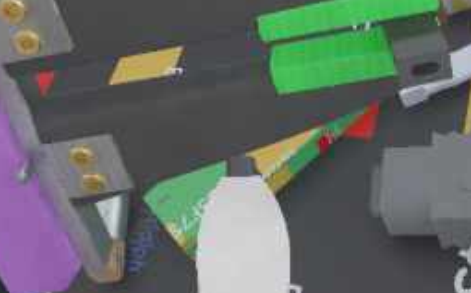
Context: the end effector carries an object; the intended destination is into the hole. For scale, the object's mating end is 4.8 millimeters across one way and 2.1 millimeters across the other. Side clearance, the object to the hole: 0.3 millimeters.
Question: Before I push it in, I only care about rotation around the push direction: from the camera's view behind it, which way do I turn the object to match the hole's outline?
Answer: Counterclockwise
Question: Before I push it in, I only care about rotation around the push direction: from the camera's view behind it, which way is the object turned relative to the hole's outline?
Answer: Clockwise
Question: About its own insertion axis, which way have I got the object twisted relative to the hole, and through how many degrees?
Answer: Clockwise, through 15 degrees.
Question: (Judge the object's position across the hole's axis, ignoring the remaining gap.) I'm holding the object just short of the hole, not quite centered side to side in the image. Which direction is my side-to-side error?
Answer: Leftward.
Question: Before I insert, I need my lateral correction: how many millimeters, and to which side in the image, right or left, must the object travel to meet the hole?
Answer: 34 mm, right
